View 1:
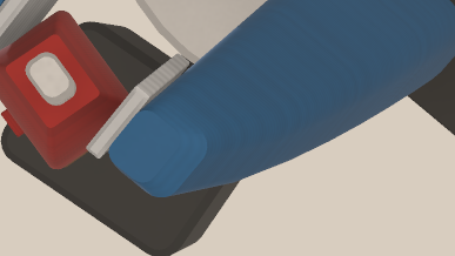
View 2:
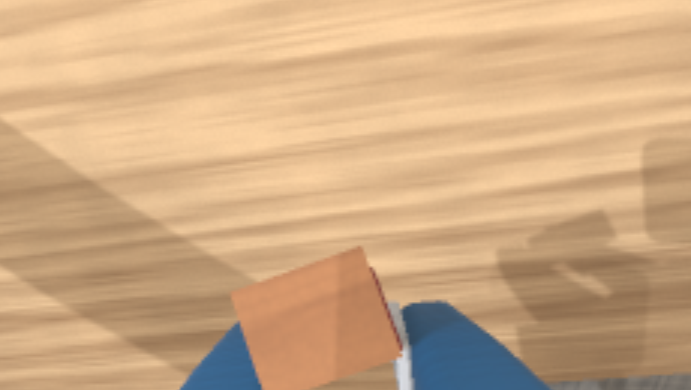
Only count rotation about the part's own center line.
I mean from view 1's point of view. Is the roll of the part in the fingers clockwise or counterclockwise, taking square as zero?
clockwise
